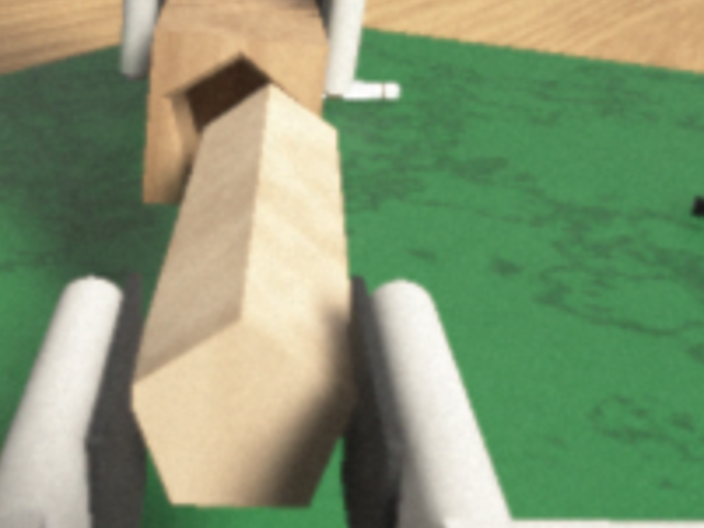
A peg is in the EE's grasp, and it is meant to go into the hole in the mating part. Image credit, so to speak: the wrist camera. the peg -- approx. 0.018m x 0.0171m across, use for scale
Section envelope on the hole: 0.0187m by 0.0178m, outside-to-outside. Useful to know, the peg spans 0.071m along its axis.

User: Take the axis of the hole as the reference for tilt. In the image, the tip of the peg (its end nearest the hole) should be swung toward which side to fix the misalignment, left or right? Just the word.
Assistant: left
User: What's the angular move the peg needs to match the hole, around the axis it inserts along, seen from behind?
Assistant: 5 degrees clockwise
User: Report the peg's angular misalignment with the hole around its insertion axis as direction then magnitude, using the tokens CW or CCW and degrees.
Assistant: CCW 5
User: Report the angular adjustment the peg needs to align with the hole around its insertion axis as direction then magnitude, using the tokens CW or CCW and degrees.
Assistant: CW 5
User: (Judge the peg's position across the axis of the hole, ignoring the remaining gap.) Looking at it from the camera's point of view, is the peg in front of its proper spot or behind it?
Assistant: behind
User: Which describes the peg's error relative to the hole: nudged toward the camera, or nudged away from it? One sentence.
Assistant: It's nudged away from the camera.
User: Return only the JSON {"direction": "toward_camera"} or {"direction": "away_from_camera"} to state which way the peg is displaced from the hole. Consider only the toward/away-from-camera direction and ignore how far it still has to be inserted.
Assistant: {"direction": "away_from_camera"}
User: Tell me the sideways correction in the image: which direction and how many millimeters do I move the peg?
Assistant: Left, 5.2 mm
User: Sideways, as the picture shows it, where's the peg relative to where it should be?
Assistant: Too far right
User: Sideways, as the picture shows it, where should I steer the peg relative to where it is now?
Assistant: Further left
